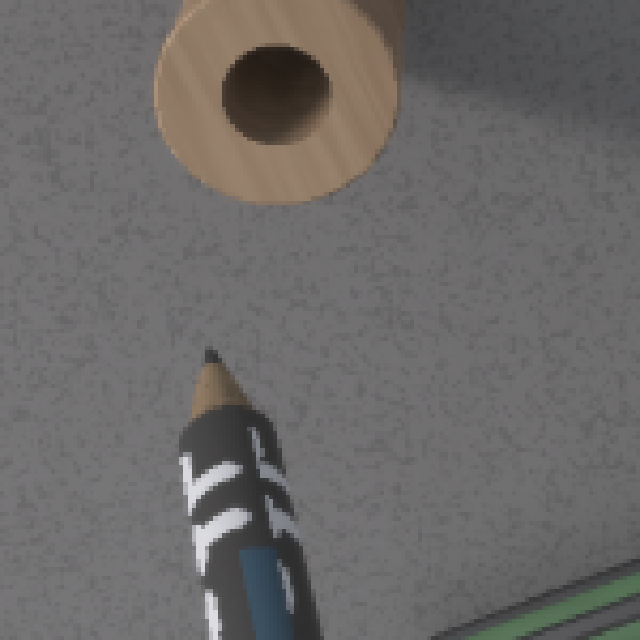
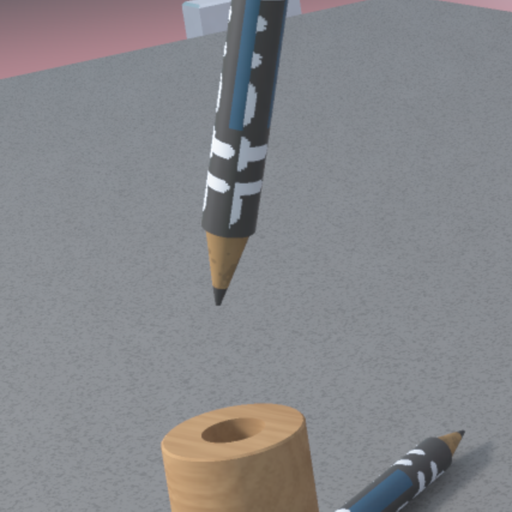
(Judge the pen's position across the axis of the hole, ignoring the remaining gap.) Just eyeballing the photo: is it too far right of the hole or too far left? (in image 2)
It's too far right.
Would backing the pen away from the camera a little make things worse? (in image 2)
No
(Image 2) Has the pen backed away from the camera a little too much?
No
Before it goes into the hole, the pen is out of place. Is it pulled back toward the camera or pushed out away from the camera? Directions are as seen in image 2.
Pulled back
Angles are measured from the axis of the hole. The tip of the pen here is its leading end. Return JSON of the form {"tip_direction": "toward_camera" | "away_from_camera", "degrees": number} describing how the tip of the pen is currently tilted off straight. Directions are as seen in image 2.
{"tip_direction": "away_from_camera", "degrees": 9}
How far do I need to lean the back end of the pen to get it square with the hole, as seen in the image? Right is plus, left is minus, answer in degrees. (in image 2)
-15°
